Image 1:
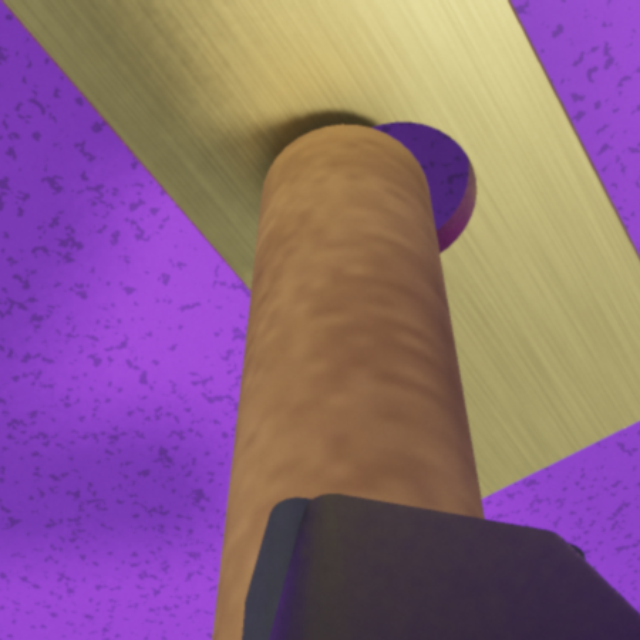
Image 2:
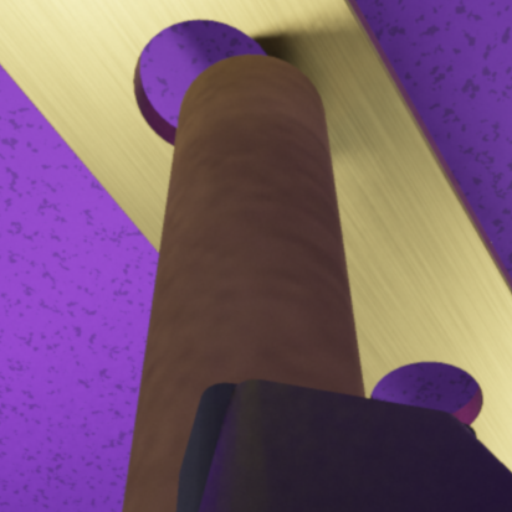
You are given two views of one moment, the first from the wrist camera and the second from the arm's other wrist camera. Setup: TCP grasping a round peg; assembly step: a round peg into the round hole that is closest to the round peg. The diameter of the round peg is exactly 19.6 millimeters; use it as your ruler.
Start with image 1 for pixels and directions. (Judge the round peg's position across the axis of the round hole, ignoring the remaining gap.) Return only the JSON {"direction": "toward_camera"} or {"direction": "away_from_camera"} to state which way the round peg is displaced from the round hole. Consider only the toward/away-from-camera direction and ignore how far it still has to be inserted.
{"direction": "toward_camera"}
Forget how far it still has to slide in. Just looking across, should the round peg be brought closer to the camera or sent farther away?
farther away
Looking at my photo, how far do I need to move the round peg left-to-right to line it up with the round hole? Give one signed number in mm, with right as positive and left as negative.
+6 mm
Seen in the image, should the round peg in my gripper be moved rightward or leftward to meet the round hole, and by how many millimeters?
Rightward, 6 mm
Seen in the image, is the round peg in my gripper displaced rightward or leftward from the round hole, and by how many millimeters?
Leftward, 6 mm
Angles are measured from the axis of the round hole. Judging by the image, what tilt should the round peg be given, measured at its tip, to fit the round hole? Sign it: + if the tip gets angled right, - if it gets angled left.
-4°
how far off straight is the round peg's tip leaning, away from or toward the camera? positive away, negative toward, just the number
+2°
